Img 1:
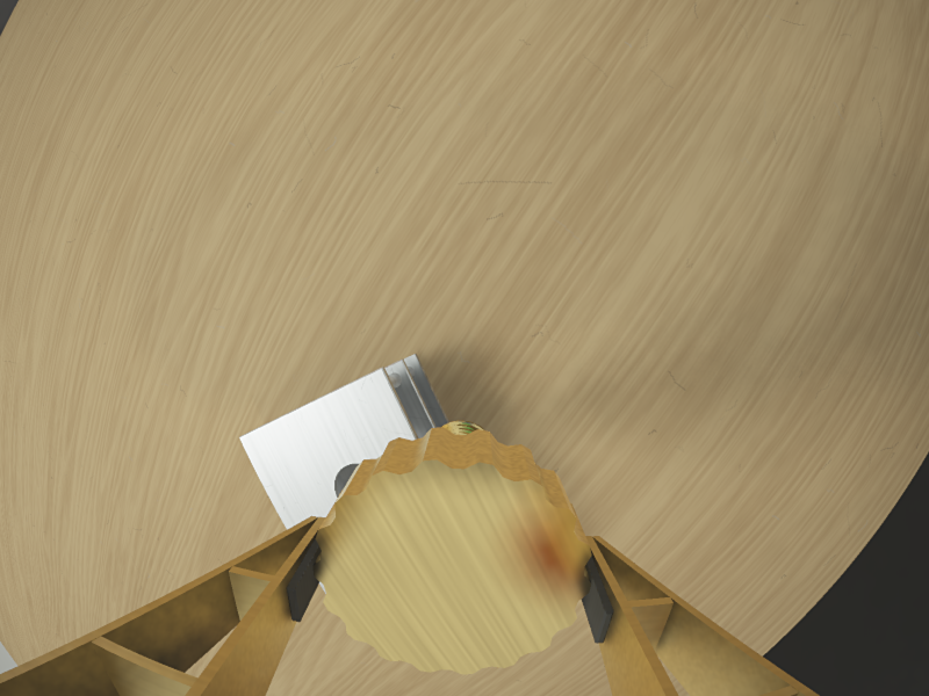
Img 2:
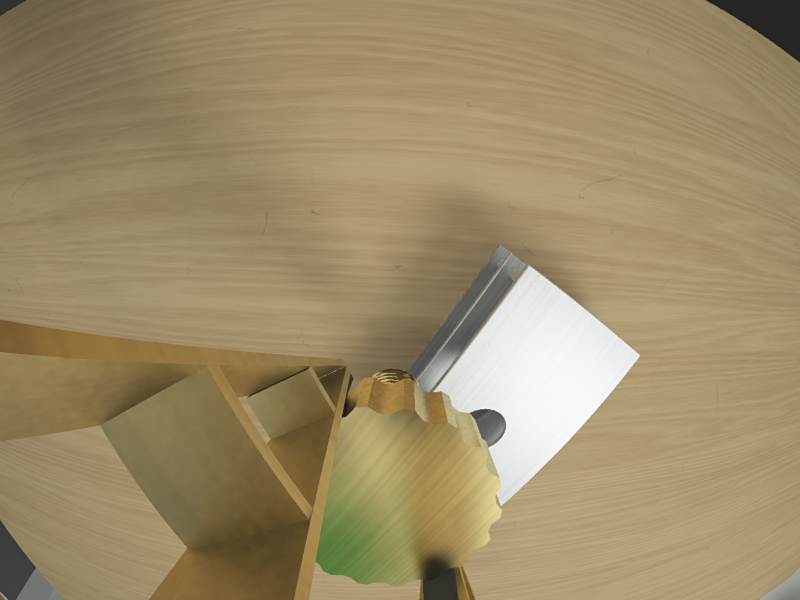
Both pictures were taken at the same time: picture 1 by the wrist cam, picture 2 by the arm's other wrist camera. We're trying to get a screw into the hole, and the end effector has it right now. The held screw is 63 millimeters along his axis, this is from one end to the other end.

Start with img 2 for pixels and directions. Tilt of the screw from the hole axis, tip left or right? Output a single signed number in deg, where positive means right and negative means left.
1
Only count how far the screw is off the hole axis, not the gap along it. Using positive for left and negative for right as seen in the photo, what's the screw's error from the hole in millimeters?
+28 mm
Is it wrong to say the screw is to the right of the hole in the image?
Yes
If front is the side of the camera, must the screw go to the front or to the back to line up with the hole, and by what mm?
To the back, 27 mm.
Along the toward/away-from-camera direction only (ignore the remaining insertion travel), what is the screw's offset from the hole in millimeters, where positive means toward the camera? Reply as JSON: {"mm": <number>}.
{"mm": 27}
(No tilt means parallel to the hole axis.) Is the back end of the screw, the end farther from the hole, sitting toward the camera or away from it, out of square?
Toward the camera
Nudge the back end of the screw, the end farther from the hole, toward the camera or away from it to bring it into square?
Away from it
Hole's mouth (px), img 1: (361, 491)
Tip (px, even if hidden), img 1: (460, 450)
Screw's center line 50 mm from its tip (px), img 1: (454, 544)
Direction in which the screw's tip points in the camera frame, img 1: [0.02, -0.15, 0.99]
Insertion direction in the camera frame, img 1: [0.19, -0.11, 0.98]
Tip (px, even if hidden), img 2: (393, 393)
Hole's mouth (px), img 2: (480, 430)
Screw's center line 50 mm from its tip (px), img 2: (385, 476)
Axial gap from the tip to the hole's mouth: 3 mm
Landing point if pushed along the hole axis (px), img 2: (392, 389)
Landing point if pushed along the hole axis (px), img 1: (462, 447)
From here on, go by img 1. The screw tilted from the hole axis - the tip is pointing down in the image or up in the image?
Up
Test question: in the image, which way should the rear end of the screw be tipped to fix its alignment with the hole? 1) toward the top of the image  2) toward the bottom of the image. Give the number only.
1
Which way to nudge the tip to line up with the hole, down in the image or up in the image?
Down
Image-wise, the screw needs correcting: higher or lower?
Lower
